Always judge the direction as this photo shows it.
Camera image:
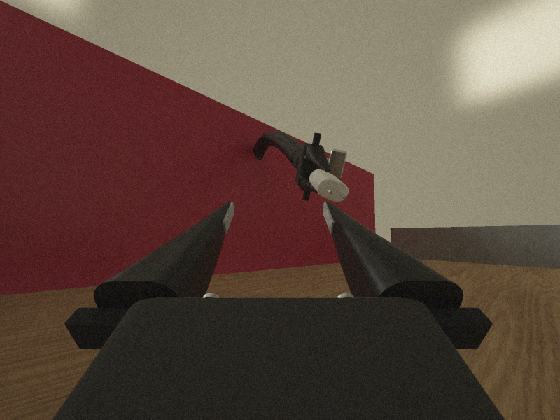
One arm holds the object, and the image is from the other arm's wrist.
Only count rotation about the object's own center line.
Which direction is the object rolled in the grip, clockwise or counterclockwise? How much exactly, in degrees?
Clockwise, 16°

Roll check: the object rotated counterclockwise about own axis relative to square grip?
No
